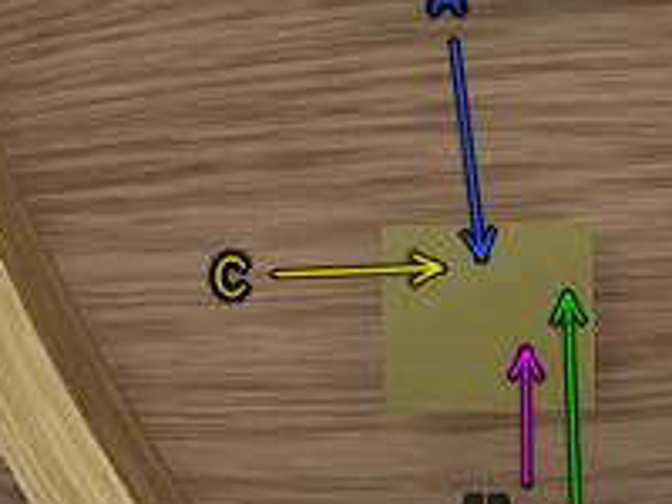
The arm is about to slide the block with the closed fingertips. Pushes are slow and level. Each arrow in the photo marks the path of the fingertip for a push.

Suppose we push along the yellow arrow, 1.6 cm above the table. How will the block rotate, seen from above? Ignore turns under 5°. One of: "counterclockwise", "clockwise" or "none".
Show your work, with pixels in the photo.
The push goes from [275, 274] to [440, 267].
In the photo, it goes mostly right.
The center of mass is at [488, 313].
The push's line passes above the center of mass.
Pushing right, above the center of mass, turns it clockwise.
Answer: clockwise
